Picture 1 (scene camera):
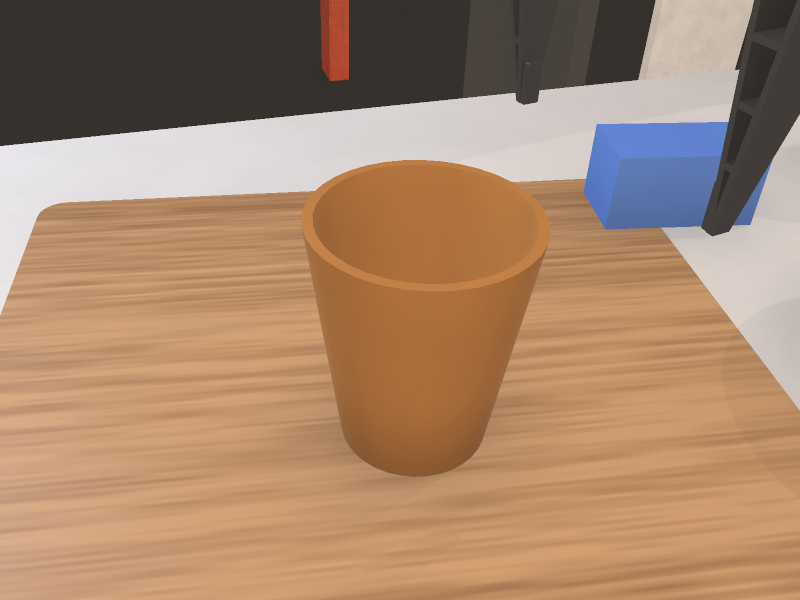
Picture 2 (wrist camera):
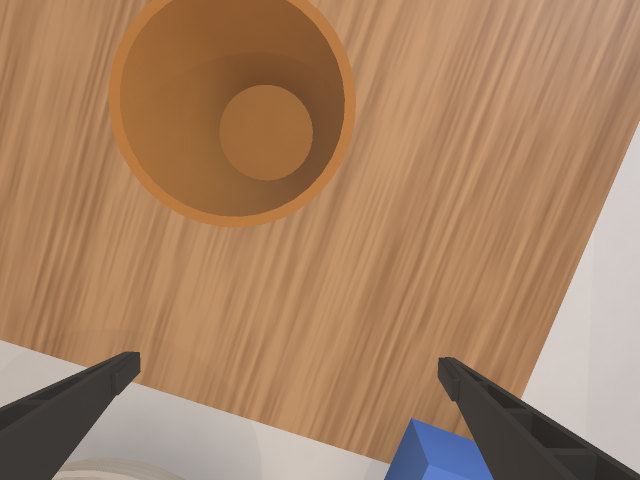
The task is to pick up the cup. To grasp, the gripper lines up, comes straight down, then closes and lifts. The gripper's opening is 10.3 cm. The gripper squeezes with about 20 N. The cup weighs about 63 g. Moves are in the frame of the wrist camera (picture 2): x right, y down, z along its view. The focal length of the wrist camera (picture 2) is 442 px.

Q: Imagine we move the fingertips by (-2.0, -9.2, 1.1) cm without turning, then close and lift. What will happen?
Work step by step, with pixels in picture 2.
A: Open fingertips: (100, 106) and (376, 110)
Their height above the table: 6.0 cm
Way in: clear.
The fingers overlap it by 2.9 cm from their tips.
Width at the pads: 7.3 cm
Once gripped, the pads press on it about 10° from head-on.
Weight: about 63 g
Center of mass: (254, 123), 0.5 cm horizontally from the middle of where it's gripped
The pads can hold that.
Answer: It's held firmly, and lifts cleanly.

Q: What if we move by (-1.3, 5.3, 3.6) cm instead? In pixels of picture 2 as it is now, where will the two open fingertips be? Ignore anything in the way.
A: (143, 462) and (384, 467)

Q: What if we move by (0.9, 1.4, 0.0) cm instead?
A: (165, 401) and (462, 406)
